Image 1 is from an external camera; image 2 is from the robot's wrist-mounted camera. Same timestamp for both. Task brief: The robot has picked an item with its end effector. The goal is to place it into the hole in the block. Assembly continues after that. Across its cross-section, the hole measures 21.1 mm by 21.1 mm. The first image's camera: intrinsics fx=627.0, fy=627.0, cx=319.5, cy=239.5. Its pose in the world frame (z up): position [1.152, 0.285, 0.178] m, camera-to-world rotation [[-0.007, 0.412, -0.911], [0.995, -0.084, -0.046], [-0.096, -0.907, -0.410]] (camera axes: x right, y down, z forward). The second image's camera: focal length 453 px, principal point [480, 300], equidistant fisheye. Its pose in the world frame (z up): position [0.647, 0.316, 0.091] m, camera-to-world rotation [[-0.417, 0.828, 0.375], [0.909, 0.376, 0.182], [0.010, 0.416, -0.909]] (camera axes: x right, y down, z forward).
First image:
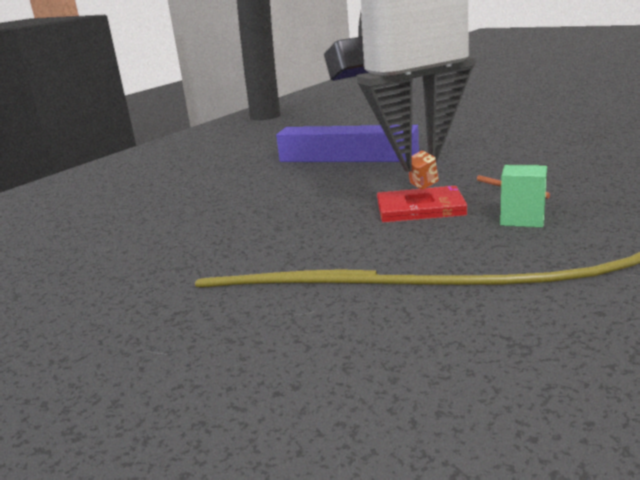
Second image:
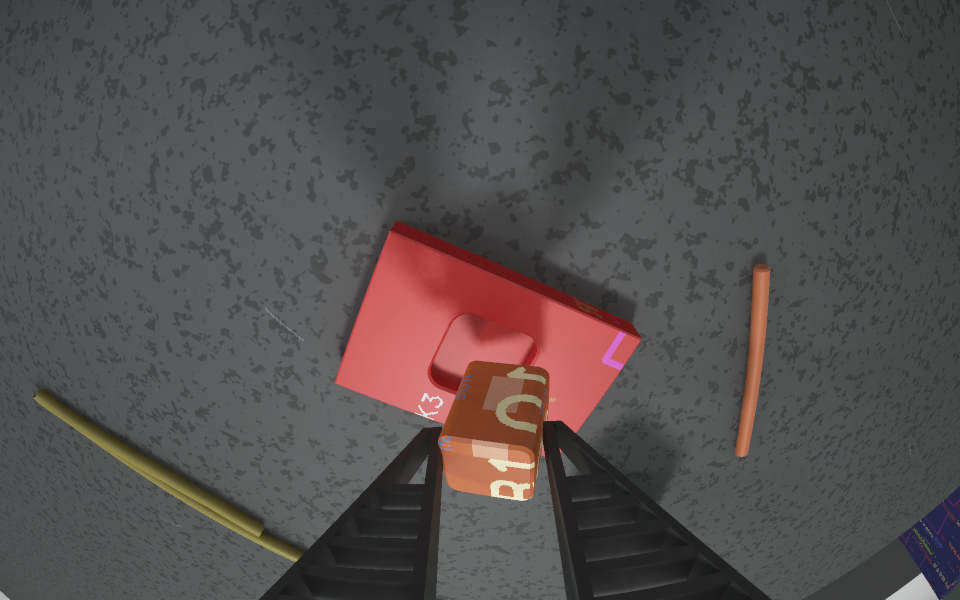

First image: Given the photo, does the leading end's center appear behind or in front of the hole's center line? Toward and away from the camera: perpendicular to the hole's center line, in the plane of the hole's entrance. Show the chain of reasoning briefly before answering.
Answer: The first image: leading end at [424, 181], hole at [419, 198]
The second image: leading end at [509, 391], hole at [483, 363]
Let g be the gap along the axis, d the offset away from the first image's camera, and s the offset to the right in the first image
s ≈ 4.2 mm
In the first image it looks 12.6 mm out along the axis: 0.93 g + 0.36 d = 12.6
In the second image it looks 6.3 mm out along the axis: 0.54 g - 0.7 d + 0.47 s = 6.3
Solving: g = 12.3 mm, d = 3.3 mm
Answer: behind
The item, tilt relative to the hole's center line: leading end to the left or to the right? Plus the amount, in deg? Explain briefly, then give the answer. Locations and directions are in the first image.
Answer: Leading end at [424, 181]
20 mm back along its center line: [420, 159]
If it were straight, that would be at [423, 156]
The difference has a component of 3.4 px to the left
At about 1.35 px/mm, that's 3.4 / 1.35 = 2.5 mm
Its rear end leans asin(2.5 / 20) = 7° that way, so its leading end points to the right
Answer: right, 7°
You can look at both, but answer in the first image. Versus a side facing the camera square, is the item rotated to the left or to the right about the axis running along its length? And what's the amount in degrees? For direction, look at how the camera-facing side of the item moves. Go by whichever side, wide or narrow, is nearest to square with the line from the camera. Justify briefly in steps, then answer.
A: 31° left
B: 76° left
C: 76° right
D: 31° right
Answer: Across its leading end, its midline runs from [416, 186] to [432, 177]
Square to the camera, that would run from [414, 183] to [434, 179]
So it's rolled about 31° to the right
Answer: D
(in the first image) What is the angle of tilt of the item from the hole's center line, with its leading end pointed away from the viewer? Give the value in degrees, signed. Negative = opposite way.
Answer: 15
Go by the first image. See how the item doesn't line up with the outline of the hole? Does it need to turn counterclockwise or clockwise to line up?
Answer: clockwise
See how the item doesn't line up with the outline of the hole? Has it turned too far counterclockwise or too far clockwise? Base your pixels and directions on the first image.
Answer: counterclockwise
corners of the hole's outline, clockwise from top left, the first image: [404, 194], [431, 192], [435, 202], [407, 204]
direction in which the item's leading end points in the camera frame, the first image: [0.25, 0.75, 0.61]
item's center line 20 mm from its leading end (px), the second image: [487, 468]
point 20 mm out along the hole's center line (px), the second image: [484, 417]
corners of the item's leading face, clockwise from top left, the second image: [470, 360], [547, 367], [545, 420], [476, 412]
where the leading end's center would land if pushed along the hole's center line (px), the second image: [505, 360]
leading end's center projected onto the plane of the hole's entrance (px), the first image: [424, 196]
